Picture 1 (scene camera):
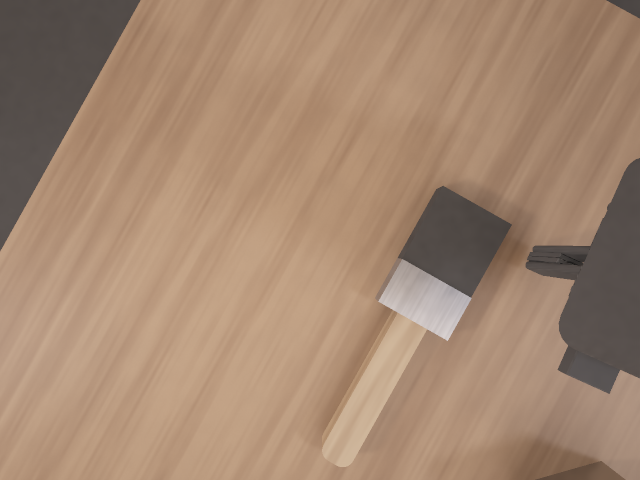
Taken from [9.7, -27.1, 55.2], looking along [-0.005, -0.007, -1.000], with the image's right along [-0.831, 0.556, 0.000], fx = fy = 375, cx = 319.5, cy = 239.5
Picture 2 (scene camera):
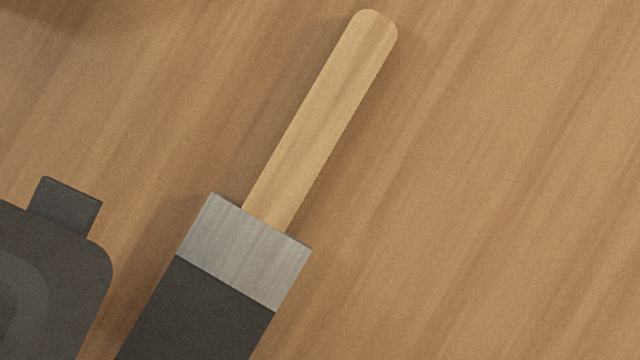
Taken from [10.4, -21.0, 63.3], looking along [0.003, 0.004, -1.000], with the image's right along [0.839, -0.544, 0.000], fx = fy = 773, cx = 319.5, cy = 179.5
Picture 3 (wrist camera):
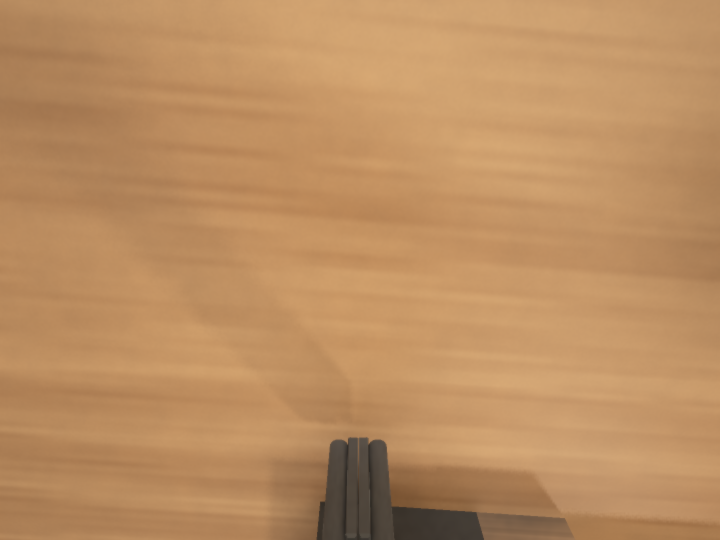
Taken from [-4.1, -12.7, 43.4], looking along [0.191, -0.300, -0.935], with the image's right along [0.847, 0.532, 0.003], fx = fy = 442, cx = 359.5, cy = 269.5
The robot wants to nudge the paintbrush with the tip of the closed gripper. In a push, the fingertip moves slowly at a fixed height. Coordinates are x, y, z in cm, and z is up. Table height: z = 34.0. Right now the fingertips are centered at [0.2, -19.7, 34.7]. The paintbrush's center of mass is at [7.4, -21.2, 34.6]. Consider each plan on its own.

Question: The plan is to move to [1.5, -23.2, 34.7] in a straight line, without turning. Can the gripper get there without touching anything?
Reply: No.

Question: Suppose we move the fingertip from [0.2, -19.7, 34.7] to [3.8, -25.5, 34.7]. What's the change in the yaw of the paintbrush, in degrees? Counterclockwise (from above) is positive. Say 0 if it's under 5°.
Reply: 29

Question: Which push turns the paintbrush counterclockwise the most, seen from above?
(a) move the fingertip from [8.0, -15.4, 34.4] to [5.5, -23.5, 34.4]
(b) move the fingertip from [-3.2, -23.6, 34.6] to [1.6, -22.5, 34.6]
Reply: (a)
